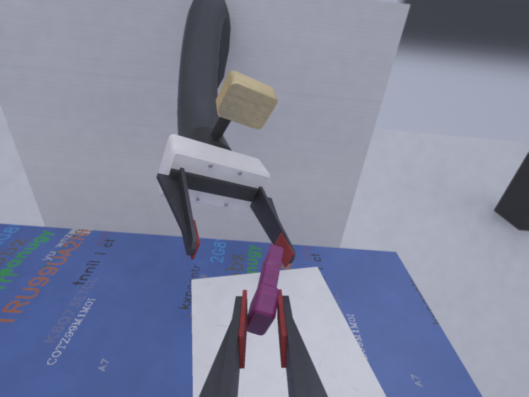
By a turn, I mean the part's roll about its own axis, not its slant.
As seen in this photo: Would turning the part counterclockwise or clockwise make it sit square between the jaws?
Counterclockwise
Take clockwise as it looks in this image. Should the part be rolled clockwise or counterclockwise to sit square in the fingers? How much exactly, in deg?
13° counterclockwise
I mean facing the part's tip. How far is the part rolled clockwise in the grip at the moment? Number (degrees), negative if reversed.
-13
